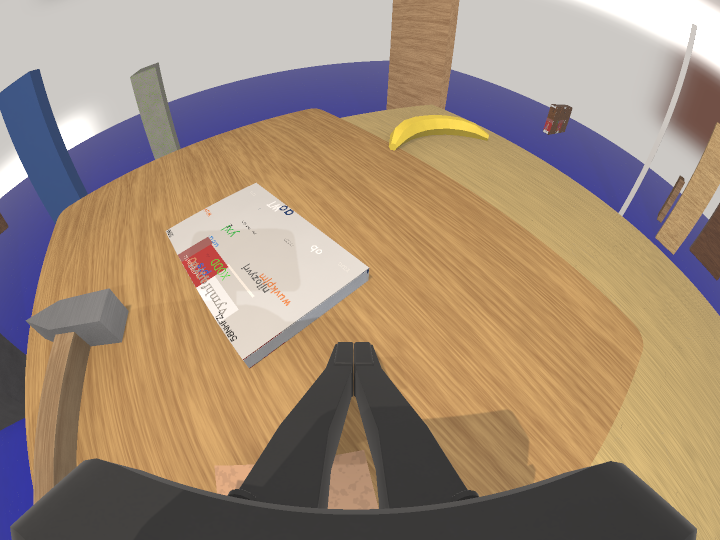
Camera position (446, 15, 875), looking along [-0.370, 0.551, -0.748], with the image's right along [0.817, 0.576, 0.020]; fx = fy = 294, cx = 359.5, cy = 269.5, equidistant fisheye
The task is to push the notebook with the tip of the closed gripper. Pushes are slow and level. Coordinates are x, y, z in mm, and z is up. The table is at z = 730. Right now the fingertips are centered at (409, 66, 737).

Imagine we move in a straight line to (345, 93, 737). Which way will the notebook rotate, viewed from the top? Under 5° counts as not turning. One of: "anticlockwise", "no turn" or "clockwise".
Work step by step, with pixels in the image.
The push goes from (353, 357) to (296, 269).
In the image, it goes mostly up.
The center of mass is at (250, 252).
The push's line passes right of the center of mass.
Pushing up, right of the center of mass, turns it counterclockwise.
Answer: anticlockwise
